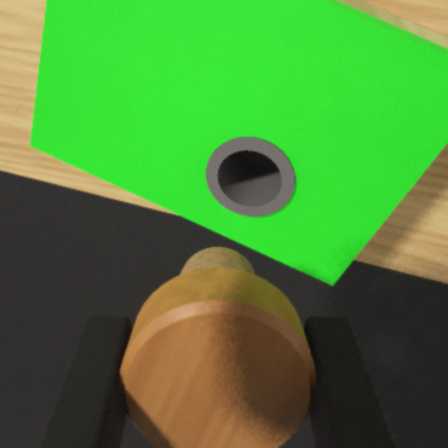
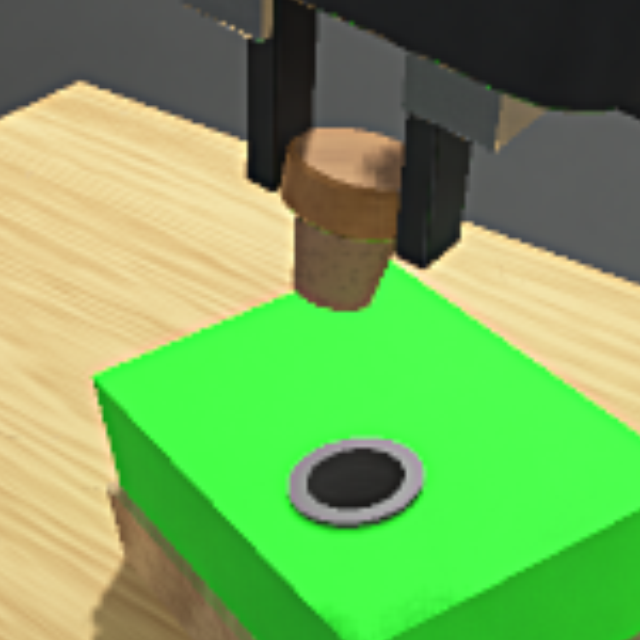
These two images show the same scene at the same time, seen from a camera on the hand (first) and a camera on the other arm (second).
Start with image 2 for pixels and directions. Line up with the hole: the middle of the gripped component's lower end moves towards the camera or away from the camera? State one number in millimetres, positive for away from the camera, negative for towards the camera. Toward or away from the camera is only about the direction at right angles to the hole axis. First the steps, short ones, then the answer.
Image 2: leading end at (332, 290), hole at (355, 478)
Image 1: leading end at (217, 281), hole at (249, 179)
Let g be the gap along the axis, d the offset away from image 2's camera, and s the offset to the right in image 2
s ≈ 0.9 mm
In image 2 it looks 31.7 mm out along the axis: 0.79 g + 0.61 d = 31.7
In image 1 it looks 19.7 mm out along the axis: 0.52 g - 0.49 d - 0.7 s = 19.7
Solving: g = 39.7 mm, d = 0.6 mm
=> -0.6
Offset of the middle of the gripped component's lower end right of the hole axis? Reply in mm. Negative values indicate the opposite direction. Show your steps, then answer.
Leading end at (332, 290), hole at (355, 478)
Gap along the axis ≈ 39.6 mm
Pushed straight in, it lands at (360, 476)
Its miss has a component of 4.8 px right
Scale that way ≈ 5.49 px/mm
Offset = 4.8 / 5.49 = 0.9 mm
=> 0.9
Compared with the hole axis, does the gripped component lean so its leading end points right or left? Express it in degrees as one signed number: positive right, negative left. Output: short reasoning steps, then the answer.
Leading end at (332, 290)
20 mm back along its center line: (357, 183)
If it were straight, that would be at (317, 184)
The difference has a component of 40.2 px right
At about 6.2 px/mm, that's 40.2 / 6.2 = 6.5 mm
Its rear end leans asin(6.5 / 20) = 19° that way, so its leading end points left
=> -19
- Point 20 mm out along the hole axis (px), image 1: (235, 222)
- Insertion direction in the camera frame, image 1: [0.23, -0.44, 0.87]
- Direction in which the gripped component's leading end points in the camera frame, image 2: [-0.21, 0.82, 0.54]
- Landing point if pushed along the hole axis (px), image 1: (250, 176)
